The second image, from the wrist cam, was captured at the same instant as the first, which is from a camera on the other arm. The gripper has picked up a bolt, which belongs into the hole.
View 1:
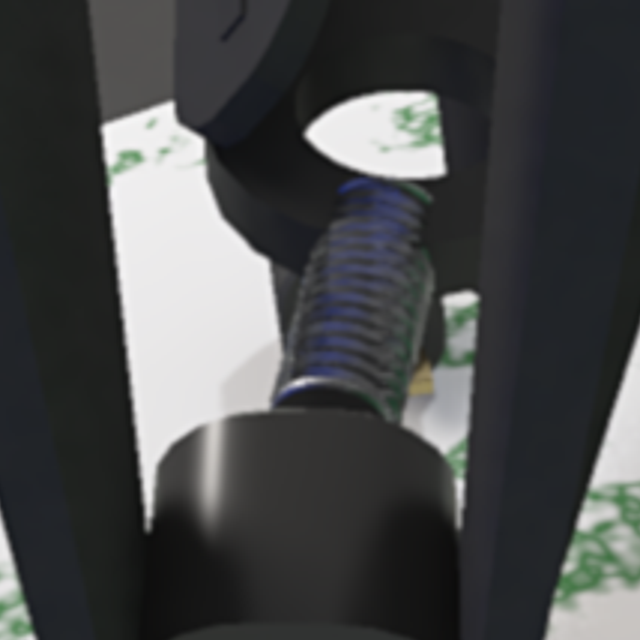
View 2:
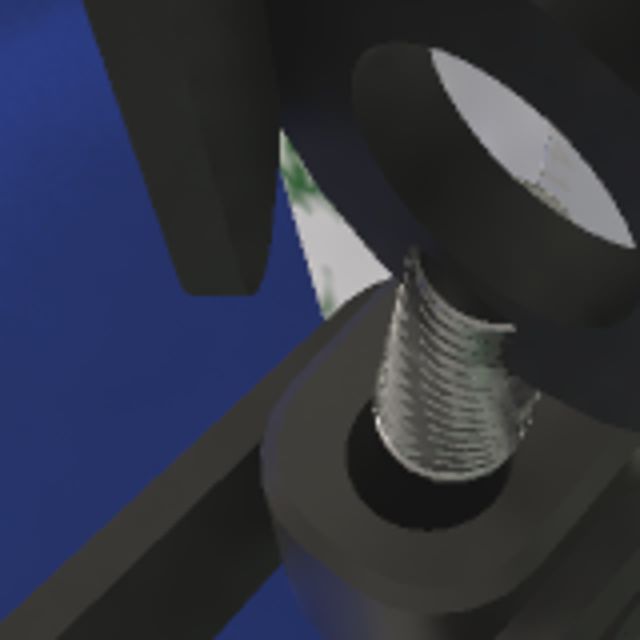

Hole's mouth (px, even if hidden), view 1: (311, 489)
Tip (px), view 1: (331, 431)
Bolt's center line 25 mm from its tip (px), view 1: (388, 206)
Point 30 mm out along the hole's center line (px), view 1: (322, 188)
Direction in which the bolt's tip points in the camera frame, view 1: [-0.20, 0.79, -0.58]
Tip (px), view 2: (449, 410)
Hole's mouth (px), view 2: (429, 451)
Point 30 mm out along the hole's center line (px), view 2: (399, 219)
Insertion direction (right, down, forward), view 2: [0.04, 0.58, 0.81]
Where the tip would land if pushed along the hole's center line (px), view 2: (453, 451)
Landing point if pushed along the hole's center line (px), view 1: (329, 497)
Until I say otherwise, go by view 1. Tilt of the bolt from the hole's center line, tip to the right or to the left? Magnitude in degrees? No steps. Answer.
10° left
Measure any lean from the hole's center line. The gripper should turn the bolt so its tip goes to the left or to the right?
So the tip goes to the right.
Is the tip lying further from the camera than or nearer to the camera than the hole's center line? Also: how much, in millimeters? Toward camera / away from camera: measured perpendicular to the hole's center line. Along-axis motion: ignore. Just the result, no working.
1 mm further
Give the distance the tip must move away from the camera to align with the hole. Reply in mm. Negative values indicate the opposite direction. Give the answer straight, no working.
-1
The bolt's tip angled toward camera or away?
toward
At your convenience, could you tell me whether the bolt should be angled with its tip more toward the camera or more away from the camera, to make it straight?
Away
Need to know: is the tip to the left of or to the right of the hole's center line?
Right
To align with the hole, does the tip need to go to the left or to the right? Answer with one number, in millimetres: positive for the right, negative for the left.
-1
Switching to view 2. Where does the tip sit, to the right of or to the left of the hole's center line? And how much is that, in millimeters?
2 mm right
